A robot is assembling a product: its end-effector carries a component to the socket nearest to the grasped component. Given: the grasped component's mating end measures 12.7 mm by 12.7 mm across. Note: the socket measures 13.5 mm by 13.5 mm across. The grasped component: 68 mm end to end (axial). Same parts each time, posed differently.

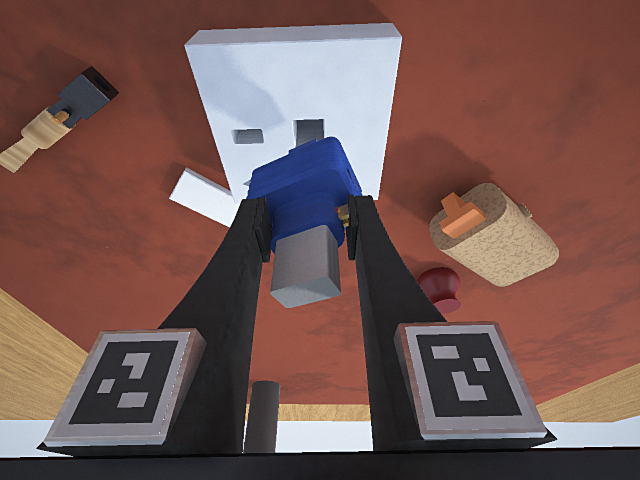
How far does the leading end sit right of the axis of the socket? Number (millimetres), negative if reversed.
0.4

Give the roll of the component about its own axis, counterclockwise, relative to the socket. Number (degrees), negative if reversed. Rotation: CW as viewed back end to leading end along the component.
23

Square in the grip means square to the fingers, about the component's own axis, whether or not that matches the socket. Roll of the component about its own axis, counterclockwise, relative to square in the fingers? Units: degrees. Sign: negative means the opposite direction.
23

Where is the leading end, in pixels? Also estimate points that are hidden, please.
(309, 155)

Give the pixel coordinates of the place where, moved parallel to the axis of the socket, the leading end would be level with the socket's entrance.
(309, 140)

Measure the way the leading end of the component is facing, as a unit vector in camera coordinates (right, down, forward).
[-0.01, -0.74, 0.67]

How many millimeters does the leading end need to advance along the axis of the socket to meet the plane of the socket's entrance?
12.8 mm

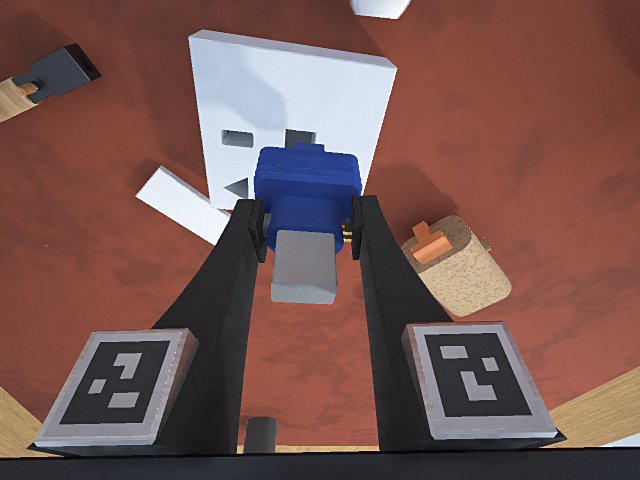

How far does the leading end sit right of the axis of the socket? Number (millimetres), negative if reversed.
3.6

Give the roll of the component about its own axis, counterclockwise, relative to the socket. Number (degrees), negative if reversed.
2

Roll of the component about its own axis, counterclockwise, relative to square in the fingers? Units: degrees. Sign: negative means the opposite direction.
-8

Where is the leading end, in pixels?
(307, 155)

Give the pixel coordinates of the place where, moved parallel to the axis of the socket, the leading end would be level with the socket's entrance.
(307, 144)

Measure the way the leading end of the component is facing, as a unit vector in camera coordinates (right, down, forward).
[-0.01, -0.74, 0.67]

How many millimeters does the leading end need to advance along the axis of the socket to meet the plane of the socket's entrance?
11.7 mm

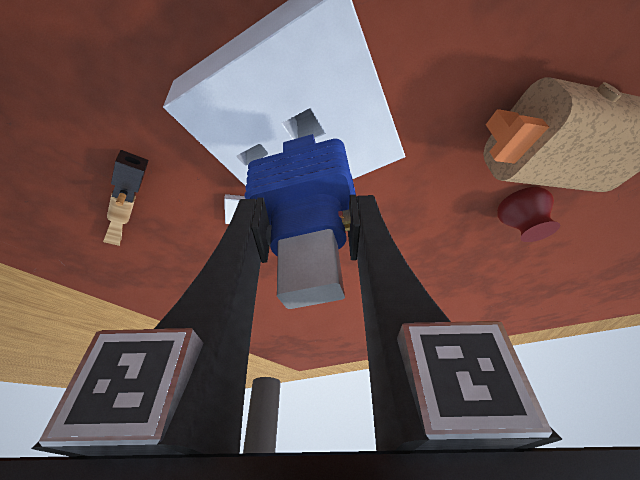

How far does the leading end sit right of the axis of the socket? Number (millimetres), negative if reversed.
-1.3

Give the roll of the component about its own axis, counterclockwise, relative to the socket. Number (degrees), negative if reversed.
-13

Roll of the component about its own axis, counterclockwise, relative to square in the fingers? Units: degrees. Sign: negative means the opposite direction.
13

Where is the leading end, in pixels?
(302, 150)

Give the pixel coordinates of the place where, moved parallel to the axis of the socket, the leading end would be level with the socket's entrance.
(301, 133)

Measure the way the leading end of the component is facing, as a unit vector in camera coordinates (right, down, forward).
[-0.07, -0.78, 0.62]

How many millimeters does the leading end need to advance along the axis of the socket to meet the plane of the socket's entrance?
11.2 mm

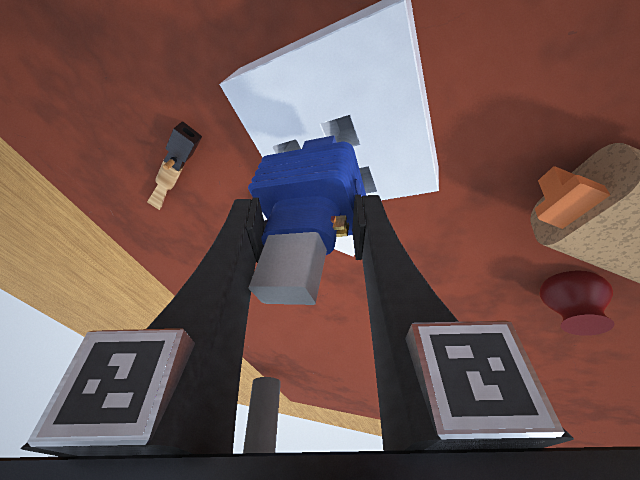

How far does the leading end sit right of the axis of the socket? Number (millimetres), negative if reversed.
-3.3

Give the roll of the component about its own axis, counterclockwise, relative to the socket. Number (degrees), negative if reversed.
-6

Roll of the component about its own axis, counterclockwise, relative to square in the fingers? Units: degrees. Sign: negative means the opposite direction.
17

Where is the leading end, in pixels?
(324, 150)

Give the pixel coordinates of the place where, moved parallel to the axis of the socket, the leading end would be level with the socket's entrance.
(330, 136)

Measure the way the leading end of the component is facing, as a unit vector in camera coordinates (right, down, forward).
[0.18, -0.78, 0.60]

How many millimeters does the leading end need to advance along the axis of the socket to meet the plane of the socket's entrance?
12.1 mm

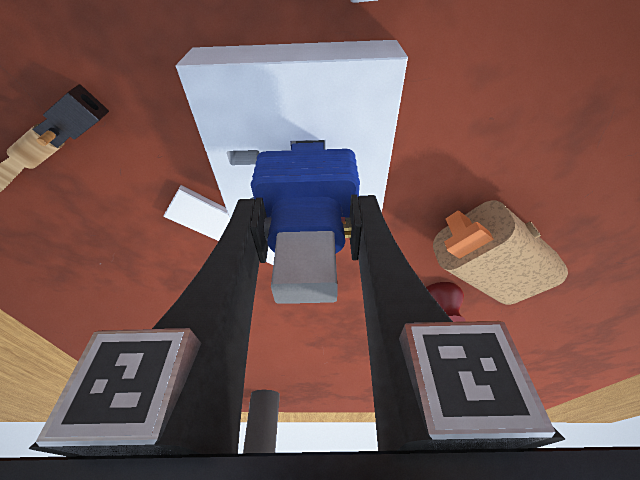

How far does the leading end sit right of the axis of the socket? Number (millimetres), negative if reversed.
0.0

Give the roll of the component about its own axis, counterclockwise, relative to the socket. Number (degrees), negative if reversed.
0

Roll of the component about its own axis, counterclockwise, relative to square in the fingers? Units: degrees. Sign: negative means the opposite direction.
0

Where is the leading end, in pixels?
(308, 155)

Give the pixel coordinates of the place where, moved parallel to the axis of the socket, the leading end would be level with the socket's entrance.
(308, 155)

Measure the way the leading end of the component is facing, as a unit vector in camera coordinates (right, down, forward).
[-0.01, -0.74, 0.67]

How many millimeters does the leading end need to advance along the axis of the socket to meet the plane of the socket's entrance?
0.2 mm

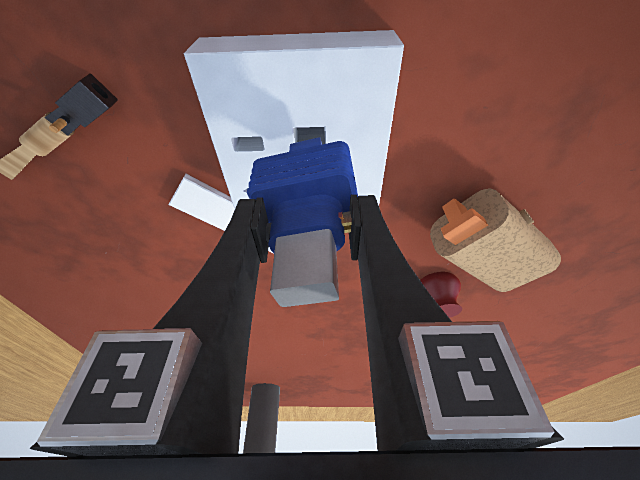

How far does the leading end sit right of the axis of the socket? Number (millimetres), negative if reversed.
-0.2

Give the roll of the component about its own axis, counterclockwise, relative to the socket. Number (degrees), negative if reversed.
12

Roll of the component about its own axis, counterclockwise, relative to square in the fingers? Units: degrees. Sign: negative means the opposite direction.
12

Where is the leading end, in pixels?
(309, 153)

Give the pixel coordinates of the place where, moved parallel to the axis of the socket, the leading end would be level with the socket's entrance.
(309, 141)

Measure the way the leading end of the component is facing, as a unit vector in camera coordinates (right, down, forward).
[-0.01, -0.76, 0.65]

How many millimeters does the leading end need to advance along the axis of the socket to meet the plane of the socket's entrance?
9.3 mm

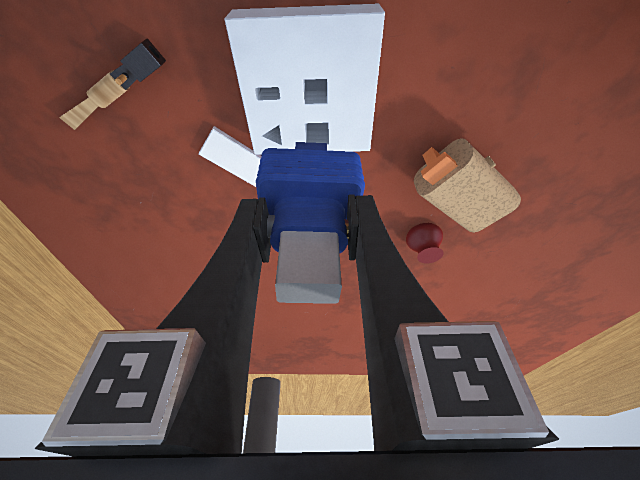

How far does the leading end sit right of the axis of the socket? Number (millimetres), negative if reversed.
-2.0

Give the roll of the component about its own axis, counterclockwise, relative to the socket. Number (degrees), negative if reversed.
-5

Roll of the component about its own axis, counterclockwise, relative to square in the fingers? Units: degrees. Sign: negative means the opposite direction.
-5

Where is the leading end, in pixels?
(310, 155)

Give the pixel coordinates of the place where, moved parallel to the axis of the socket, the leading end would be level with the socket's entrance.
(311, 92)

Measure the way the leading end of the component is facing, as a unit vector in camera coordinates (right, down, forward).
[-0.01, -0.74, 0.67]

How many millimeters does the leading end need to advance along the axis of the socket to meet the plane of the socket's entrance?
66.5 mm

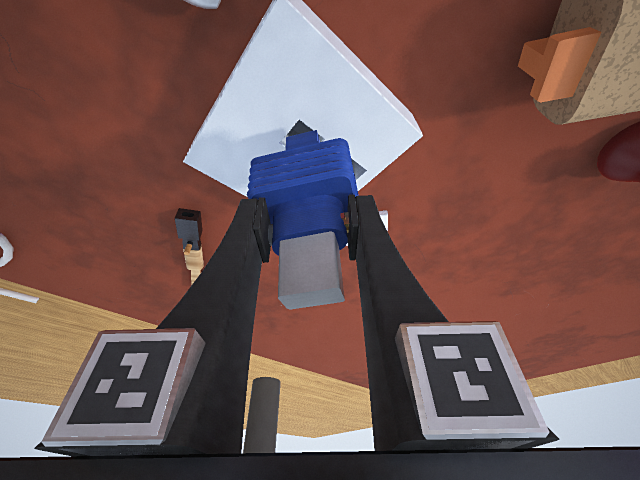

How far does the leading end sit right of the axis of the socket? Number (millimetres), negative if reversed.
1.6

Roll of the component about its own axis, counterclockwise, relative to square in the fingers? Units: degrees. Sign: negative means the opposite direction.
12

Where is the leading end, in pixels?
(305, 145)

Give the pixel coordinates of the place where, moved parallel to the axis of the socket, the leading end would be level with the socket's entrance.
(305, 136)

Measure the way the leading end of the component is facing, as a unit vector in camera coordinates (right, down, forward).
[-0.06, -0.82, 0.57]

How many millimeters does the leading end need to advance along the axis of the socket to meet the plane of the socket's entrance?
7.7 mm
